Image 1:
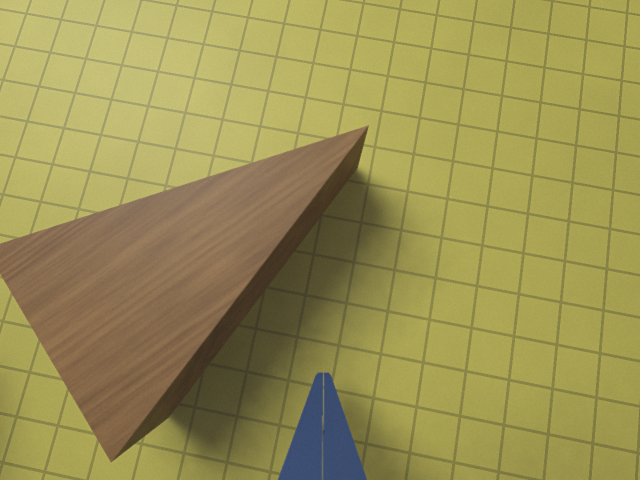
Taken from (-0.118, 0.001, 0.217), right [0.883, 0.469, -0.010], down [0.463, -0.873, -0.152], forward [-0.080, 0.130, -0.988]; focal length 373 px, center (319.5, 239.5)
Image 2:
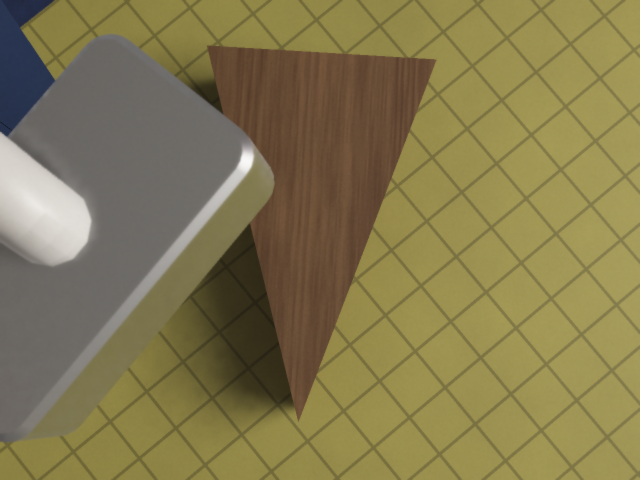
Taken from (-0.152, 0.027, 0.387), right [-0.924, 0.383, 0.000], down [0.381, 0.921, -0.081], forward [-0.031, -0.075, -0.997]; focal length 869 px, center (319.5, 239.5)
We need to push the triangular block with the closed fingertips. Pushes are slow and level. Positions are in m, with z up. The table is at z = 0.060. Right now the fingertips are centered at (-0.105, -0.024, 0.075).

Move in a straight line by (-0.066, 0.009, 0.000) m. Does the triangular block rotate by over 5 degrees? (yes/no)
no
